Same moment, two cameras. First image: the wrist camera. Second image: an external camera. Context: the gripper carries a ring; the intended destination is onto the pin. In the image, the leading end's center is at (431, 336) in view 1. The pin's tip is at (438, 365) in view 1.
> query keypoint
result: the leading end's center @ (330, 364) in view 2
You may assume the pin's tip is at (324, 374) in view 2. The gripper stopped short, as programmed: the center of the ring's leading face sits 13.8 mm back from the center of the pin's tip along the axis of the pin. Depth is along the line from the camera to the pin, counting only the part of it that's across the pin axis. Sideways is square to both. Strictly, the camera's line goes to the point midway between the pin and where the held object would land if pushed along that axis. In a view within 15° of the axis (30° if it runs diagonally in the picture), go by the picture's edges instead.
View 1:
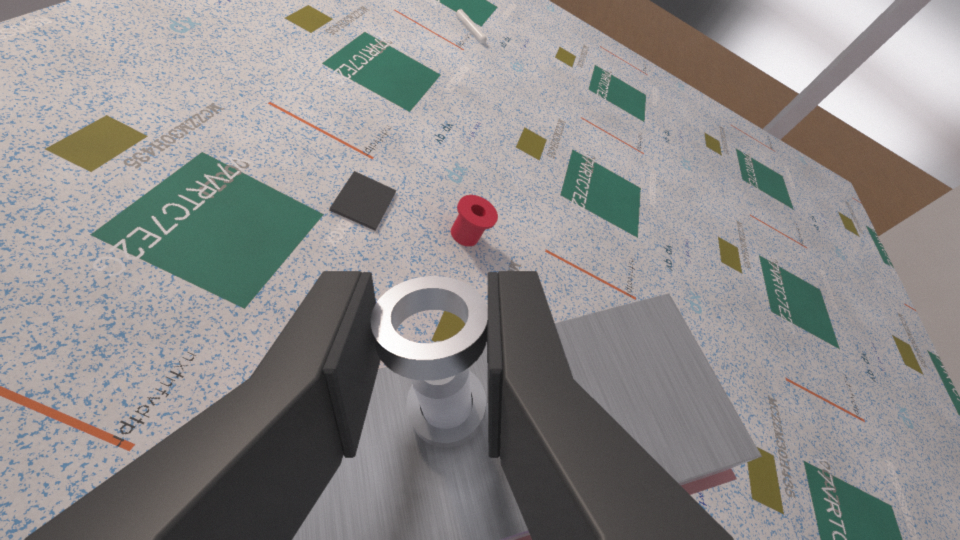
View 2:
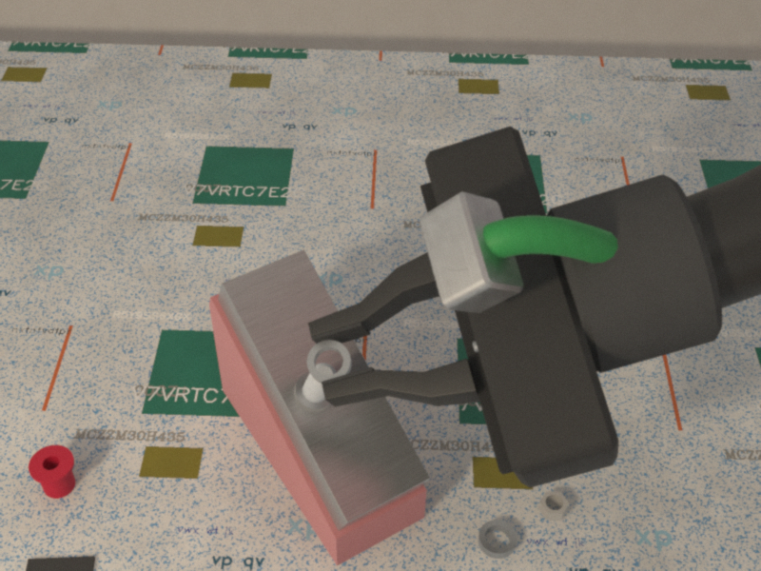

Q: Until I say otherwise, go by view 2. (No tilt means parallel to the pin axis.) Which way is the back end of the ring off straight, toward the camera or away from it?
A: Toward the camera, by 12°.
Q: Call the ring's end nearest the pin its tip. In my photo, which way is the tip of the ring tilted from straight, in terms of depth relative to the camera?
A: Away from the camera
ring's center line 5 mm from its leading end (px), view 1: (429, 315)
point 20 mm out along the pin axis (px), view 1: (428, 319)
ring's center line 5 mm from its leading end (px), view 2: (328, 361)
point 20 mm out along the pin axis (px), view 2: (332, 359)
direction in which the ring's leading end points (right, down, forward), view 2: [0.08, 0.33, 0.94]
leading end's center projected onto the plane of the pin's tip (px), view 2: (324, 374)
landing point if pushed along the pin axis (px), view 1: (438, 365)
